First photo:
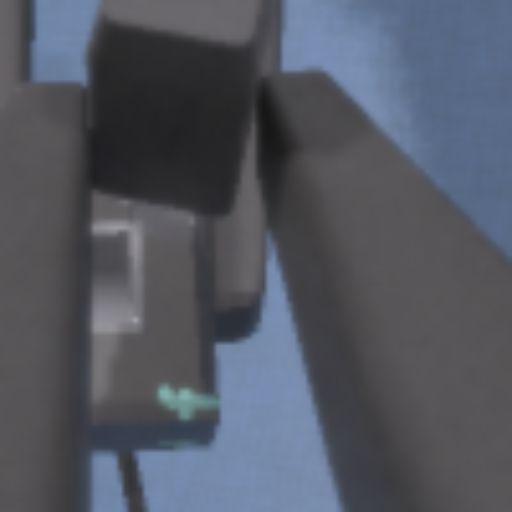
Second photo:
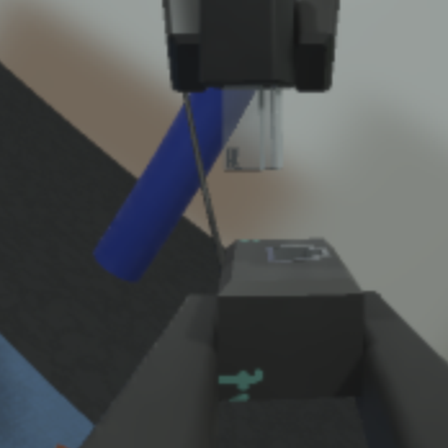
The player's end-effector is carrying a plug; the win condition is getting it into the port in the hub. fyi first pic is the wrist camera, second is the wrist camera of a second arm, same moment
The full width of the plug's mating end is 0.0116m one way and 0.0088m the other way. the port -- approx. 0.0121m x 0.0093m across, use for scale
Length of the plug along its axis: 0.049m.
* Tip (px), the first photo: x=170, y=192
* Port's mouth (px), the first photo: x=102, y=277
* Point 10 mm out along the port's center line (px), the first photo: x=101, y=249
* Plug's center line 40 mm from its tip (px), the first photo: x=186, y=21
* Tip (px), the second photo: x=250, y=169
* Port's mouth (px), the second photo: x=292, y=253
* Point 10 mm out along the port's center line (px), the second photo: x=292, y=201
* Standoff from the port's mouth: 16.4 mm
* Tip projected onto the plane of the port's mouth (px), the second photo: x=250, y=258
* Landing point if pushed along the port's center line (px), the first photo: x=166, y=243

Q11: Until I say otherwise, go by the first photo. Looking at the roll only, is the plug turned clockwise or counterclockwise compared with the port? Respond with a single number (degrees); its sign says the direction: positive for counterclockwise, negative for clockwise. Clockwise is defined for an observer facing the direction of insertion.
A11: -15

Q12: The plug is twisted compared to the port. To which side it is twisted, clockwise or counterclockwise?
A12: Clockwise

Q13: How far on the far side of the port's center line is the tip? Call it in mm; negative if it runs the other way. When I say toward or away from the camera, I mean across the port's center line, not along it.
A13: 4.7

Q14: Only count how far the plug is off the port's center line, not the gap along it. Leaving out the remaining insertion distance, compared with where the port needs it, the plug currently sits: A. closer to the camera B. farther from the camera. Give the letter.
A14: B
